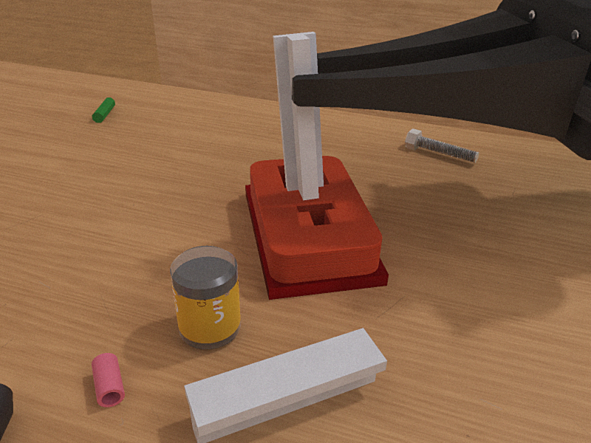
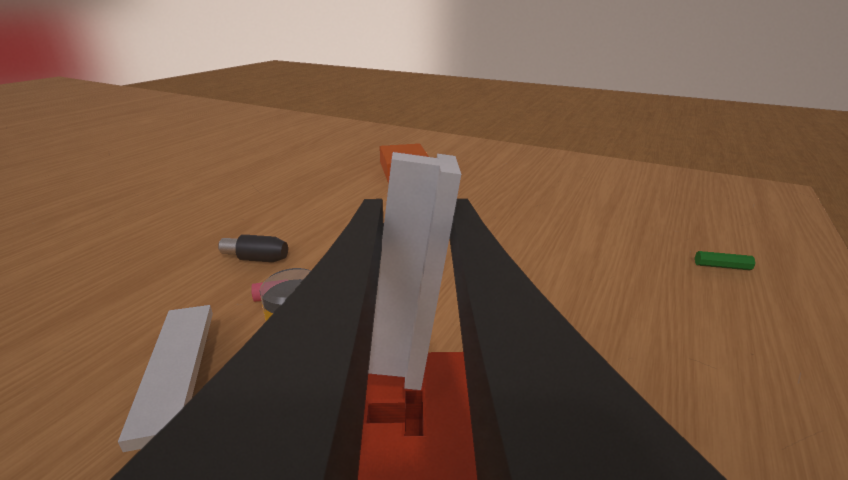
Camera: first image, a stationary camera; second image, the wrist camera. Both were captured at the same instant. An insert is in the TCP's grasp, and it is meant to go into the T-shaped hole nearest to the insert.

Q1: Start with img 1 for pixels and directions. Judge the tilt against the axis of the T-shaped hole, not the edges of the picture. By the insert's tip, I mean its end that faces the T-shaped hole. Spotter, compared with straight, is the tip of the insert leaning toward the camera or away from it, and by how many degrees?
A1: Toward the camera, 7°
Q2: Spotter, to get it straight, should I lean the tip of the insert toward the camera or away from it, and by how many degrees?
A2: Away from the camera, 7°
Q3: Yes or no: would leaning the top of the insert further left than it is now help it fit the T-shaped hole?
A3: no
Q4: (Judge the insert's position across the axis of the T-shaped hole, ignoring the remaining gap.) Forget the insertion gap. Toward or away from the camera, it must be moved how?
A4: Away from the camera
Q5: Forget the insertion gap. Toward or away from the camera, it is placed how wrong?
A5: Too much toward the camera
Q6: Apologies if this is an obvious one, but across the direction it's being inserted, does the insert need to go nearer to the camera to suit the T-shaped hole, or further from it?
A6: further
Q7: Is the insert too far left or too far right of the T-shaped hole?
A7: left
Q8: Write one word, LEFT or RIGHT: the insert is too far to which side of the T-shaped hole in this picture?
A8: LEFT
